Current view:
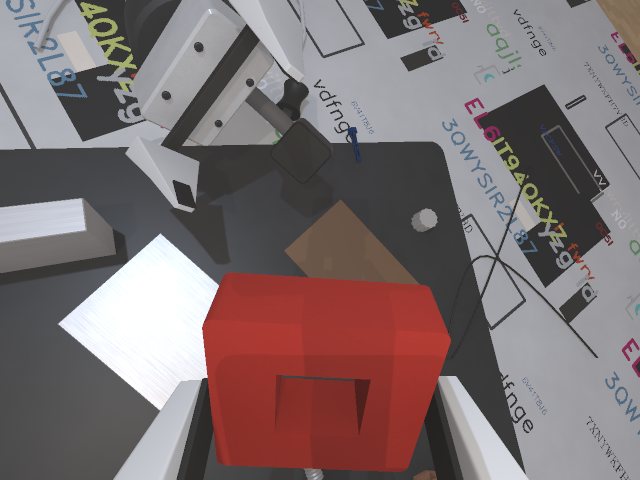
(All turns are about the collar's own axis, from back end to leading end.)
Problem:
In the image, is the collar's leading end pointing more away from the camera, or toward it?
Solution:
away

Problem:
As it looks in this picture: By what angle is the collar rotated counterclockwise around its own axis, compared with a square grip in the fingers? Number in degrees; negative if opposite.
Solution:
-5

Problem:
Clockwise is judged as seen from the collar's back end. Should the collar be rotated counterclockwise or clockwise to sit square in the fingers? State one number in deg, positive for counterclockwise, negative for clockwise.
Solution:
5

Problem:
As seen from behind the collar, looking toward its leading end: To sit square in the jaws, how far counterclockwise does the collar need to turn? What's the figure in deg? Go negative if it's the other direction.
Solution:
5
